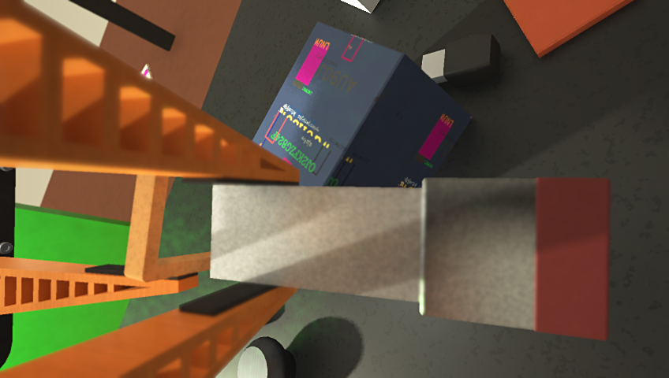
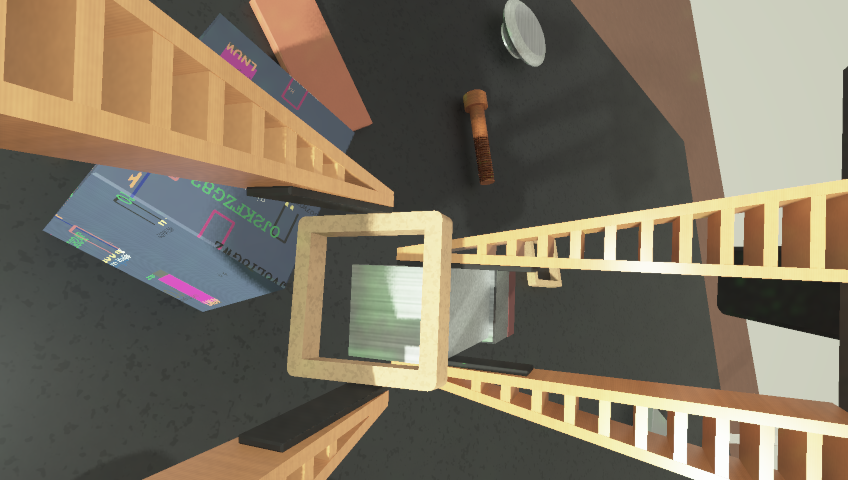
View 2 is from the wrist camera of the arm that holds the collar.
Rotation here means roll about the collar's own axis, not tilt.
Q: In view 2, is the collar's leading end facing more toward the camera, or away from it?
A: Away
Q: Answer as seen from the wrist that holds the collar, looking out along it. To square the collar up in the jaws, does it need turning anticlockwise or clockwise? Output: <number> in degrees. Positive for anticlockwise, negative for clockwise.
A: -2
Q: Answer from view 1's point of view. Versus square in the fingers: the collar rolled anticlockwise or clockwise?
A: Clockwise
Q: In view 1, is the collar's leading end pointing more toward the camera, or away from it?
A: Toward
